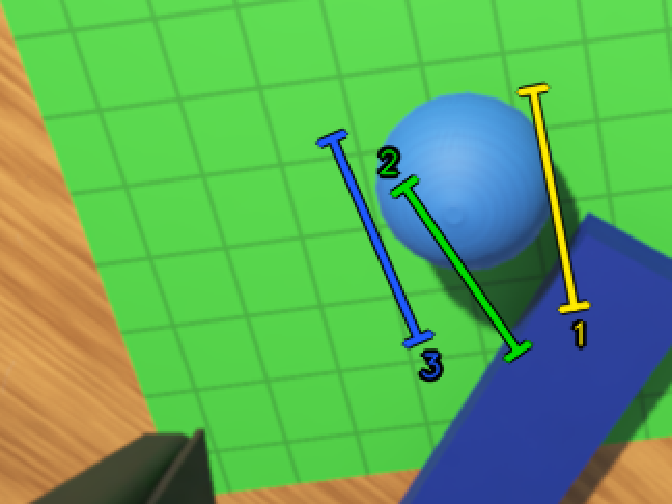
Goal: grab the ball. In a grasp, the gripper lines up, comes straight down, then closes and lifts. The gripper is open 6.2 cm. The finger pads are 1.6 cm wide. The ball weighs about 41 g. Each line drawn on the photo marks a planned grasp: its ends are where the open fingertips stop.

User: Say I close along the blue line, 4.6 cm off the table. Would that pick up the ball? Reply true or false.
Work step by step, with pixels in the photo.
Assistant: Open fingertips: (332, 138) and (418, 339)
Way in: clear.
Between the pads: nothing. They close 0.1 cm short of it.
Answer: false
